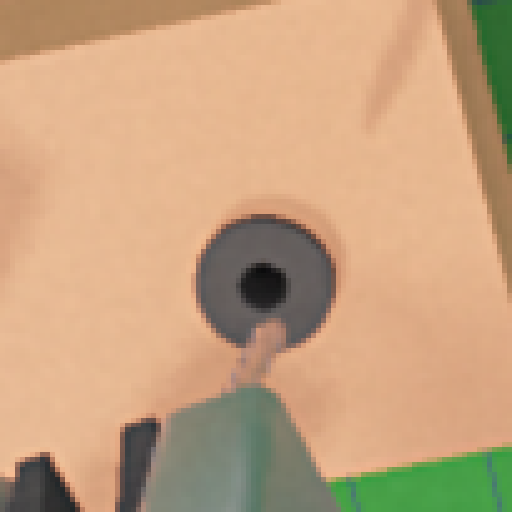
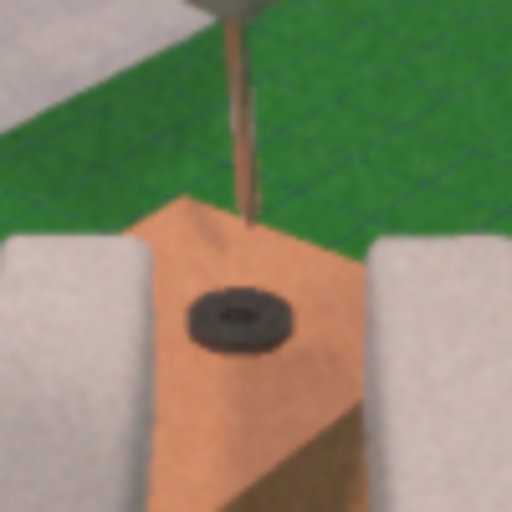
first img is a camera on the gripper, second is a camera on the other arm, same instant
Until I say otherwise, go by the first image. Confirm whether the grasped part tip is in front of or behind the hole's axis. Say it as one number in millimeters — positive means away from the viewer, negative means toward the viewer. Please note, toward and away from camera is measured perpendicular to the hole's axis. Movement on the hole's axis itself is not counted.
-1.2
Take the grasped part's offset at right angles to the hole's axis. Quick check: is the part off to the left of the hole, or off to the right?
It's off to the right.
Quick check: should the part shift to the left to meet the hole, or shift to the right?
It should shift to the left.
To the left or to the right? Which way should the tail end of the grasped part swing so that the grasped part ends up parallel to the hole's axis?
right
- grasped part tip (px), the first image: (279, 319)
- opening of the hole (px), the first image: (264, 287)
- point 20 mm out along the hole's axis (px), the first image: (228, 410)
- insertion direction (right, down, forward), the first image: [0.10, -0.28, 0.96]
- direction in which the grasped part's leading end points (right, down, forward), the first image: [0.21, -0.31, 0.93]
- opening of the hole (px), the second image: (240, 314)
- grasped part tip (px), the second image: (251, 230)
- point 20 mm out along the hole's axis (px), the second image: (241, 107)
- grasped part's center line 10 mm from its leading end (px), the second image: (243, 132)
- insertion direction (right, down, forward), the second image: [0.00, 0.90, 0.44]
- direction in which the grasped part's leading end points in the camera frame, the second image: [0.07, 0.85, 0.52]
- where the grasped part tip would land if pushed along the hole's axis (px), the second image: (250, 304)
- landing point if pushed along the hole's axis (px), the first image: (290, 277)
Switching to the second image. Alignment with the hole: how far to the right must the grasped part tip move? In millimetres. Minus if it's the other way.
-0.9
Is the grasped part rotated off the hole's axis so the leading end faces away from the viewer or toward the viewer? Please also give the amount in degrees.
6 degrees away
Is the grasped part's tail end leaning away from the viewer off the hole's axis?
no
